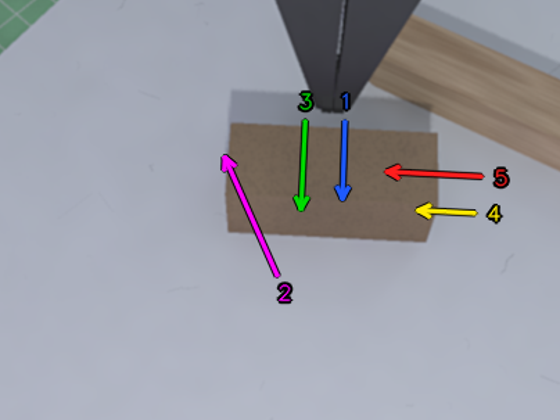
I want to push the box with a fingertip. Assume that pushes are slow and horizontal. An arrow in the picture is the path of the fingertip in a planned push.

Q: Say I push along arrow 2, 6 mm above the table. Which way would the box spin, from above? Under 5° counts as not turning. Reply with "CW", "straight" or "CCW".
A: CW
